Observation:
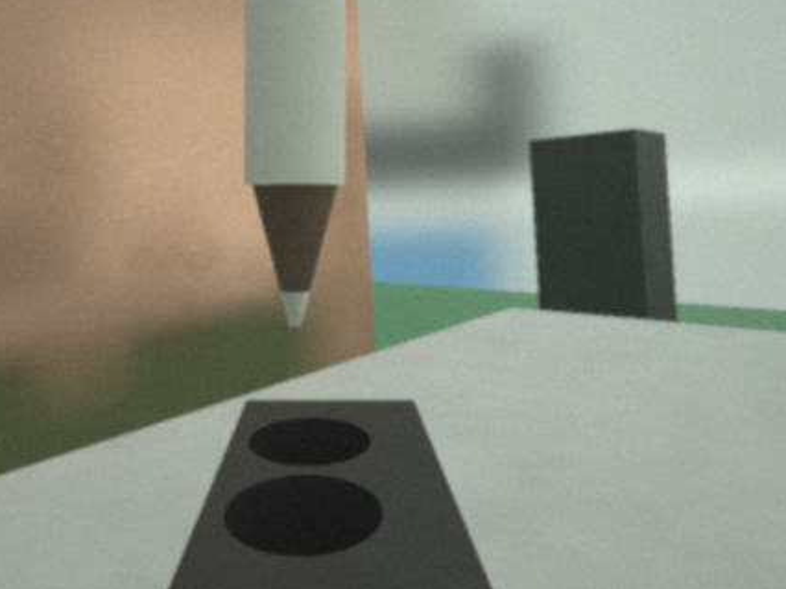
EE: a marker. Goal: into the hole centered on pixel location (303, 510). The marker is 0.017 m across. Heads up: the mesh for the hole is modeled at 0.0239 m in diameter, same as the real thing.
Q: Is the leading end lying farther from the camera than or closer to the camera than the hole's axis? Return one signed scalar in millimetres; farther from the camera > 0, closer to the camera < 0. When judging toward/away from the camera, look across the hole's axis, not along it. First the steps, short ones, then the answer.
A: Leading end at (295, 325), hole at (303, 510)
Gap along the axis ≈ 25.3 mm
Pushed straight in, it lands at (294, 477)
Its miss has a component of 33.0 px farther from the camera
Scale that way ≈ 3.04 px/mm
Offset = 33.0 / 3.04 = 10.9 mm
So: 10.9
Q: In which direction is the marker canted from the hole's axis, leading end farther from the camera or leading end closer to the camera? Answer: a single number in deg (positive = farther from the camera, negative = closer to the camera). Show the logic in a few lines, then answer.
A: If it were straight, the marker would be seen about 78° from end-on
It's seen about 78° from end-on
Its rear end leans 78 - 78 = 0°
So: 0
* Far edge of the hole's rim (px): (303, 474)
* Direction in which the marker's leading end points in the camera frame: [0.00, 1.00, -0.01]
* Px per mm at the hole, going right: 6.7
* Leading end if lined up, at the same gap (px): (303, 340)
